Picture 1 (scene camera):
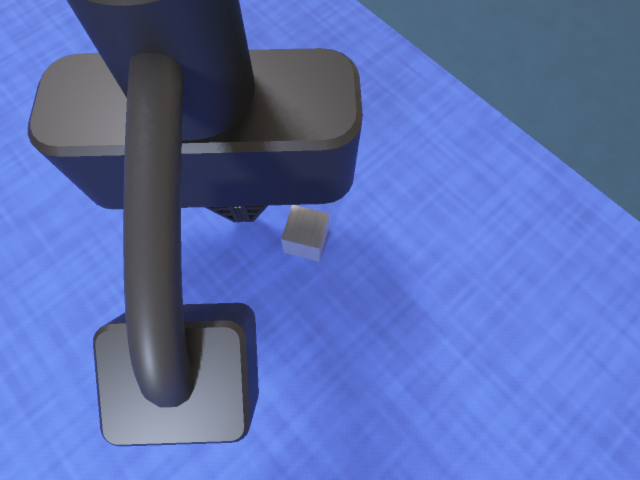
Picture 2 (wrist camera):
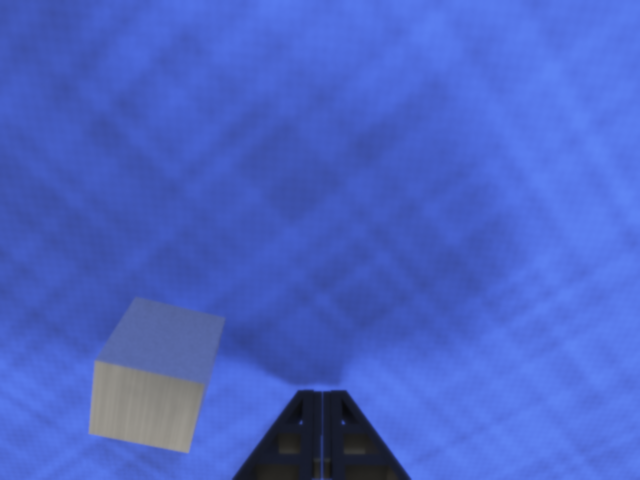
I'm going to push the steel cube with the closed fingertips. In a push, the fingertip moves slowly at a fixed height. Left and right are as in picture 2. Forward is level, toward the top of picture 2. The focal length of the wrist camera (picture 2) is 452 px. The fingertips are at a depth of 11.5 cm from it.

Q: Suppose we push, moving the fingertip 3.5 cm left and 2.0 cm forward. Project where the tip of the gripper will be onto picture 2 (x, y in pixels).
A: [170, 337]

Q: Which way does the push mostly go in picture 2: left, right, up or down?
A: left

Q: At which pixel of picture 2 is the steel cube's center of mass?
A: [161, 372]

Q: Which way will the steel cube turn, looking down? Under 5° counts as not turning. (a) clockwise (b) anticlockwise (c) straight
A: b
